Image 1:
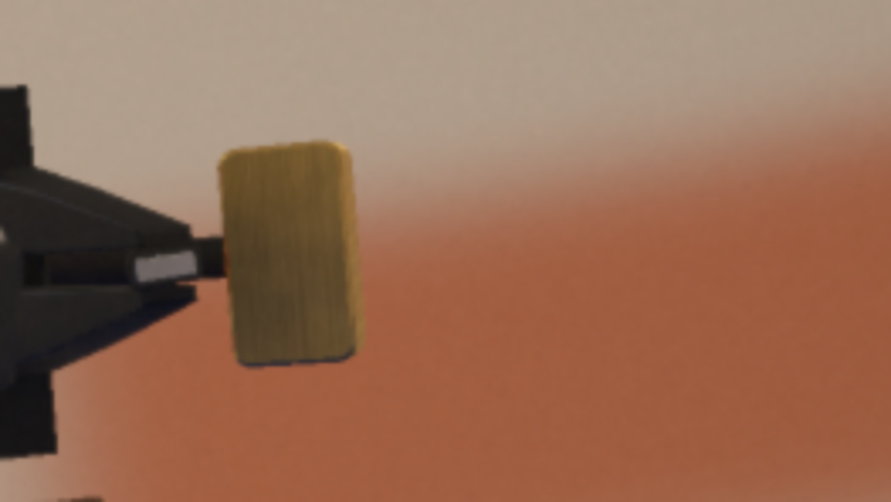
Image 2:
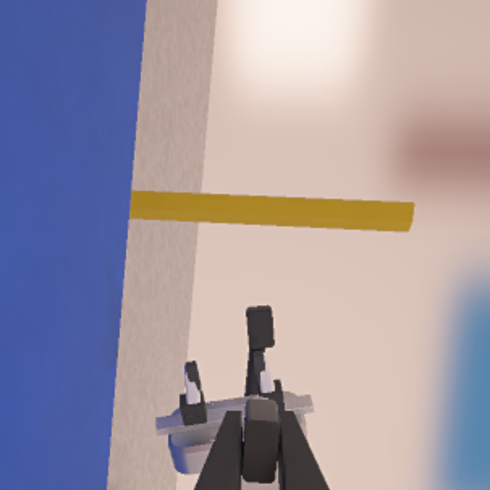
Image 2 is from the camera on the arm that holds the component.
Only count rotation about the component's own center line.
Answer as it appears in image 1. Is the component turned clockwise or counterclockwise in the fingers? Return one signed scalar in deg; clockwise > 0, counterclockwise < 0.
-4
